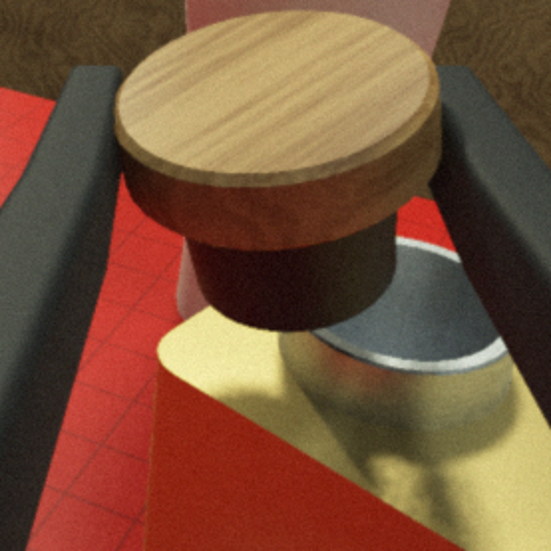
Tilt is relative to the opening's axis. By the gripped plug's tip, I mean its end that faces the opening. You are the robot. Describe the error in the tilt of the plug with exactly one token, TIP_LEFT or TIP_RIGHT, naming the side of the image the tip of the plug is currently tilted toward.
TIP_RIGHT
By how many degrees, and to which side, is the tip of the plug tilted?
11° to the right
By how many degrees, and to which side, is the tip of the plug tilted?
11° to the right
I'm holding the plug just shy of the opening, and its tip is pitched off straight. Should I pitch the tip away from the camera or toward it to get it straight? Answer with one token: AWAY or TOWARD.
TOWARD
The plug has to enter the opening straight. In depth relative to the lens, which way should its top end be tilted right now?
Away from the lens
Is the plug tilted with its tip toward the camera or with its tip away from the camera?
It's tilted 8° with its tip away from the camera.
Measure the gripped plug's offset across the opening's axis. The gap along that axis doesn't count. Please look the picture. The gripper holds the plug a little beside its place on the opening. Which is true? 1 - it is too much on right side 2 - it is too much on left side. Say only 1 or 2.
2
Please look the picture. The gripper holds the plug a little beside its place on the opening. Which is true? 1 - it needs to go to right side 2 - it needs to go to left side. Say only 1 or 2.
1
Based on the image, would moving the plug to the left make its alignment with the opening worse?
Yes
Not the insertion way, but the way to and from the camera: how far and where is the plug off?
10.8 mm too close to the camera
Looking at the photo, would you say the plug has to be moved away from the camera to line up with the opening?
Yes
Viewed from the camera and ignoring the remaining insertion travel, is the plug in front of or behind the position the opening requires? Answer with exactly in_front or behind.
in_front
